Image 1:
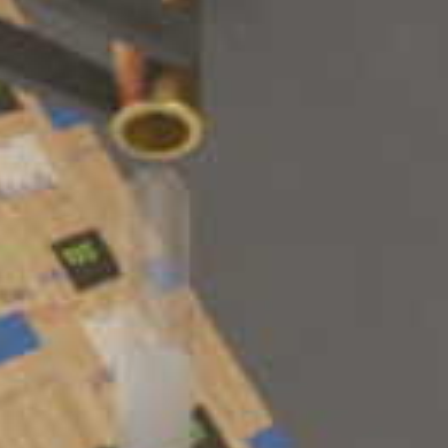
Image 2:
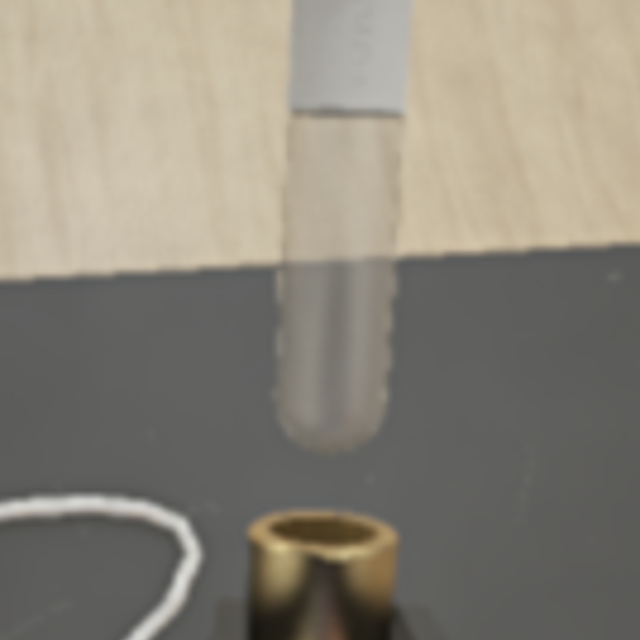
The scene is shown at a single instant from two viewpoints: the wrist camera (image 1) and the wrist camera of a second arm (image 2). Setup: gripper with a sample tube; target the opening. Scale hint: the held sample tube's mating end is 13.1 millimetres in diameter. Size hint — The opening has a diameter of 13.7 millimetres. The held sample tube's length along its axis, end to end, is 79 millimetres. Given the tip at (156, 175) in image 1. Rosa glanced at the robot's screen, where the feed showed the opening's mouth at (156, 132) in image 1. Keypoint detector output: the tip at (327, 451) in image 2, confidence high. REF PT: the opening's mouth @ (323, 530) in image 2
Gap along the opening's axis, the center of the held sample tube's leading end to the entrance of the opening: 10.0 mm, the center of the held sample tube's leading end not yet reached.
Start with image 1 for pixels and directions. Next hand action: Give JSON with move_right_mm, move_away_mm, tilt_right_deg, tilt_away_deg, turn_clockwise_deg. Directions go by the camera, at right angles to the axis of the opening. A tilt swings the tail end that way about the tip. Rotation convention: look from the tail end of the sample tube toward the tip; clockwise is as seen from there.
{"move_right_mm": 0.0, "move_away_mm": 0.0, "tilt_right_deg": 0, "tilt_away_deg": 0, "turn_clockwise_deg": 0}
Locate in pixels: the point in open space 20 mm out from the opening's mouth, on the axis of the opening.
(155, 220)
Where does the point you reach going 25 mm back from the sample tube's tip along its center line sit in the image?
(154, 290)
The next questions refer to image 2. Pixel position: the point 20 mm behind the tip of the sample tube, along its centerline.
(336, 284)
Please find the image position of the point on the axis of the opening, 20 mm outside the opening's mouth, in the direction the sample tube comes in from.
(332, 369)
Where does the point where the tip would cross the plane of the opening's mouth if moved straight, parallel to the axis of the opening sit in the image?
(323, 530)
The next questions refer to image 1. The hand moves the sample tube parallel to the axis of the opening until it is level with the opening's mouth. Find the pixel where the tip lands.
(156, 132)
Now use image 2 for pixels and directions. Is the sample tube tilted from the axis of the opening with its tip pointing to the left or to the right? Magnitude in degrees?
0 degrees
